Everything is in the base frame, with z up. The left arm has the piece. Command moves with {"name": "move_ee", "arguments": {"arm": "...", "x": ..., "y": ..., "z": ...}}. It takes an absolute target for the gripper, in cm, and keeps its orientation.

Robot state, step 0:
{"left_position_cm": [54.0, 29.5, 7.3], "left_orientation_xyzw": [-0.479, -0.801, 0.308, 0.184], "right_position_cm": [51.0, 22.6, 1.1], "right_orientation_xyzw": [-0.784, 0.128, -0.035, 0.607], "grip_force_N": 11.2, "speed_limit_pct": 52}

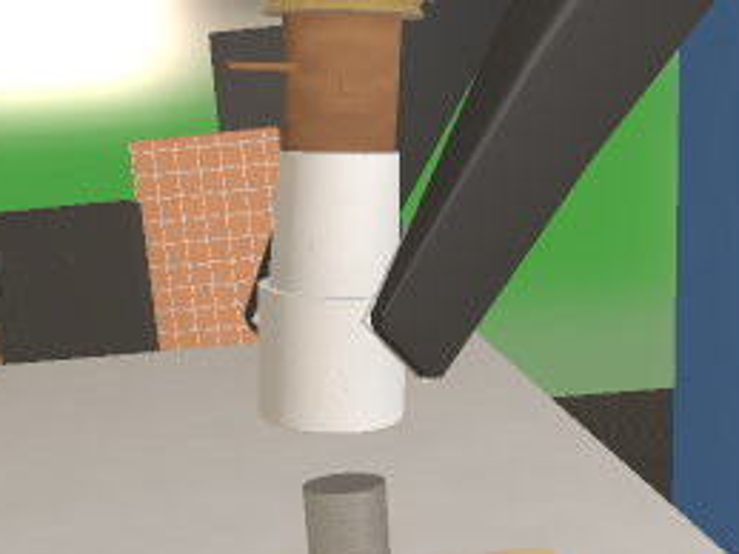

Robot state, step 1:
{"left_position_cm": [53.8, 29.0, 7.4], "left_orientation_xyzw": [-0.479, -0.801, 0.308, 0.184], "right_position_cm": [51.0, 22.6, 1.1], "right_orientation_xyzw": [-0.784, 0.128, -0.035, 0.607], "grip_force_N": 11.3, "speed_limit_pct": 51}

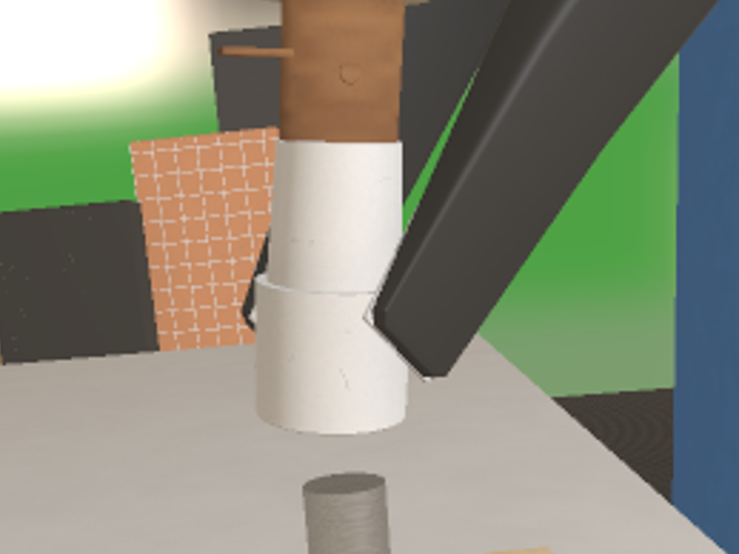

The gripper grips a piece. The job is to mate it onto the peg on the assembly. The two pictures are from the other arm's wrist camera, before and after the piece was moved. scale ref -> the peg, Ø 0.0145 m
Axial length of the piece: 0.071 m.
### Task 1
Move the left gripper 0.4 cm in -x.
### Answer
{"name": "move_ee", "arguments": {"arm": "left", "x": 53.4, "y": 29.0, "z": 7.4}}
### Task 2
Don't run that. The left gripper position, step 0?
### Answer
[54.0, 29.5, 7.3]
